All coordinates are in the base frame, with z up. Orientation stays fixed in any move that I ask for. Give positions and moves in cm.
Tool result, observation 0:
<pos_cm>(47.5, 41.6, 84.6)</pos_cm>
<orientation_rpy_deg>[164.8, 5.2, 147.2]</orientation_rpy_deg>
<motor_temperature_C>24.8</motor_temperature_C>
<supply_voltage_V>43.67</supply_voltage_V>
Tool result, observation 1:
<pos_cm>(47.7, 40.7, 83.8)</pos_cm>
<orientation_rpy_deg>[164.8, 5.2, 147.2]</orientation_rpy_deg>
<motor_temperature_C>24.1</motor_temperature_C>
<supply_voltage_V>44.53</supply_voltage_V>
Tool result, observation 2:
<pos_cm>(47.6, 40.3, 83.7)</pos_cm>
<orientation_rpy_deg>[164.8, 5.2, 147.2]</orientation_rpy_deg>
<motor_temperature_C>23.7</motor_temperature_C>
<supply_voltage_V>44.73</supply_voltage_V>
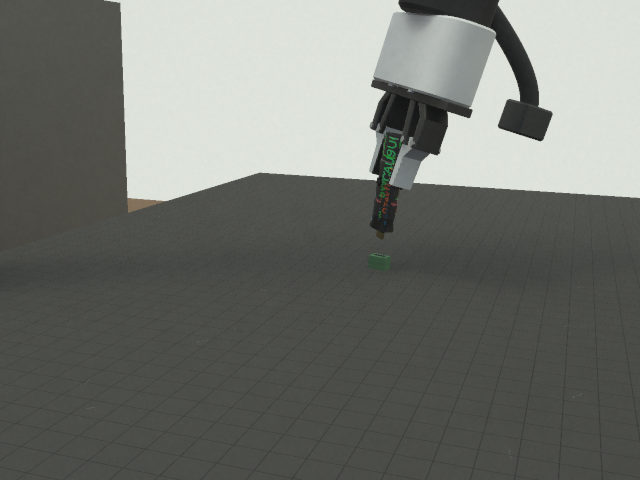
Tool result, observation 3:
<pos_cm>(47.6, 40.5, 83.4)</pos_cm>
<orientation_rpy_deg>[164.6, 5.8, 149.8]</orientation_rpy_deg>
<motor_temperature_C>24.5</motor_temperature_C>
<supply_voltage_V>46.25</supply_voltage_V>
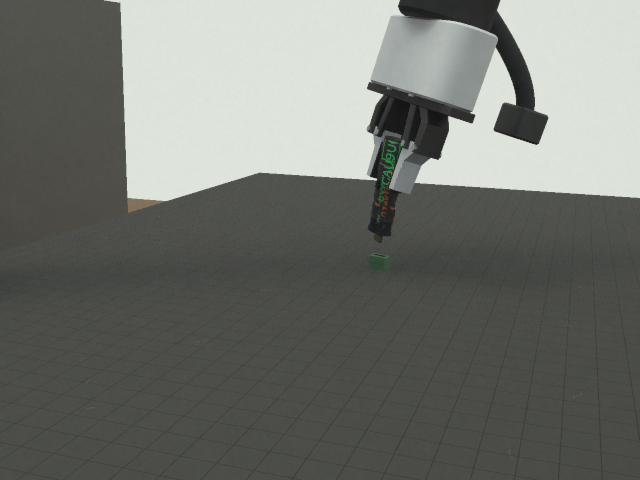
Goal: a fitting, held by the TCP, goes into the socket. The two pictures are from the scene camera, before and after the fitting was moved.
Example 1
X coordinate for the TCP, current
47.6 cm
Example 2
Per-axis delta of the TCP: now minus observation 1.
(-0.1, -0.2, -0.4)
